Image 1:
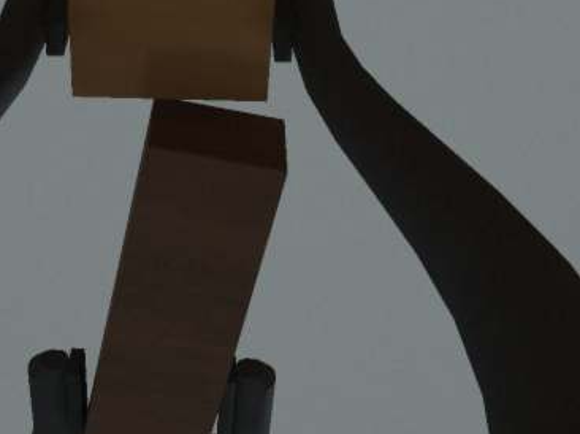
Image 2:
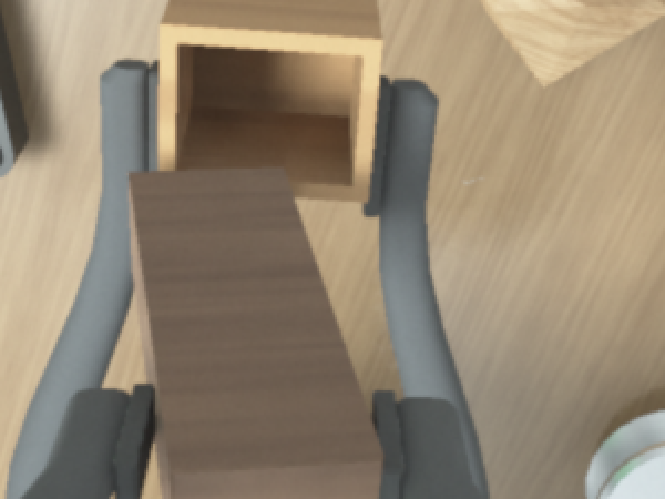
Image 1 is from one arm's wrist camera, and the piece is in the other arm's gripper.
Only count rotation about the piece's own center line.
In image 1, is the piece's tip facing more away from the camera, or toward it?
Toward
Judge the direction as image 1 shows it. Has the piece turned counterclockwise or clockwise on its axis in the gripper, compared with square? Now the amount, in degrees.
0°
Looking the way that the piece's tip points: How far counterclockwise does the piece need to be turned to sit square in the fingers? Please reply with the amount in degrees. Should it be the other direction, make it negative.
0
